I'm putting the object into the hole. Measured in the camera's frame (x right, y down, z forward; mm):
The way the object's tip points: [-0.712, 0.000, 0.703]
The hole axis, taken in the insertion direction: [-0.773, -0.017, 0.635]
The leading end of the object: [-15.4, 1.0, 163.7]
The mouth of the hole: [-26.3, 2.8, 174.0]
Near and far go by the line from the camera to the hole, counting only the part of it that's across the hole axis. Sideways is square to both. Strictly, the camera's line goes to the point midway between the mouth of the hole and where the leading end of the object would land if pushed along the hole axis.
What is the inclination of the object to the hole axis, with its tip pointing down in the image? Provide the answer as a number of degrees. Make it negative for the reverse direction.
1
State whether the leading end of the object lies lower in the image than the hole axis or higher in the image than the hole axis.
Higher
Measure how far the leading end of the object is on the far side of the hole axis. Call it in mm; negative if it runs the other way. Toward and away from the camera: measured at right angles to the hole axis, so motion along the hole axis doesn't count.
-1.1
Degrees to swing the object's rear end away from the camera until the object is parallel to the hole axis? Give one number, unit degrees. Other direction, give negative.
5
